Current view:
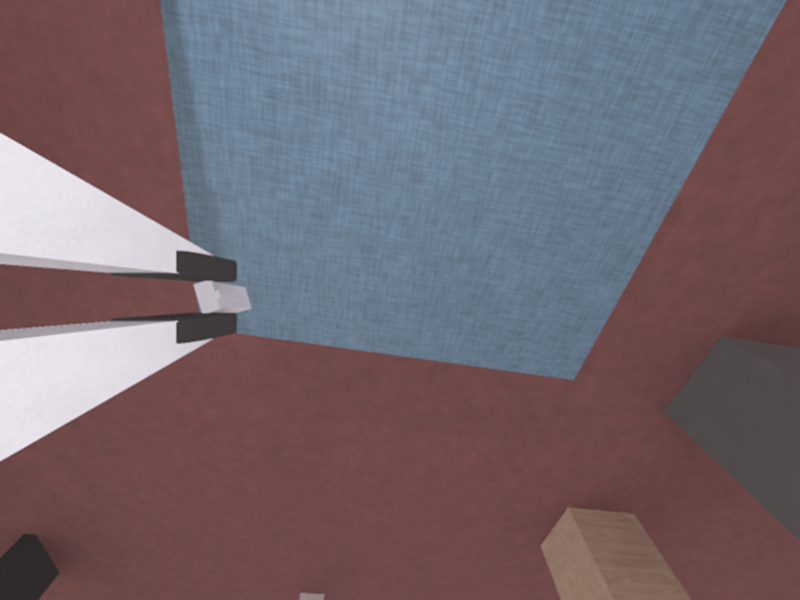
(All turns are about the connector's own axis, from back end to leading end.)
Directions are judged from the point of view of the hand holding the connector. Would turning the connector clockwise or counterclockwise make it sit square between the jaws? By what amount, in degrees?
Clockwise, 18°
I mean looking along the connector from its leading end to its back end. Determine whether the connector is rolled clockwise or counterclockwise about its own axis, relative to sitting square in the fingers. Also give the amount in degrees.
Clockwise, 18°
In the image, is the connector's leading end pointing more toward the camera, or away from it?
Away
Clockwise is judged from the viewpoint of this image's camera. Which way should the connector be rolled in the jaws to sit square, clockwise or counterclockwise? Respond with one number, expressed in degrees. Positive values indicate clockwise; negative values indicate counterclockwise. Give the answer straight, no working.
18
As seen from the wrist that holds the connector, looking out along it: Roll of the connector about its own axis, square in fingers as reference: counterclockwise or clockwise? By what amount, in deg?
Counterclockwise, 18°
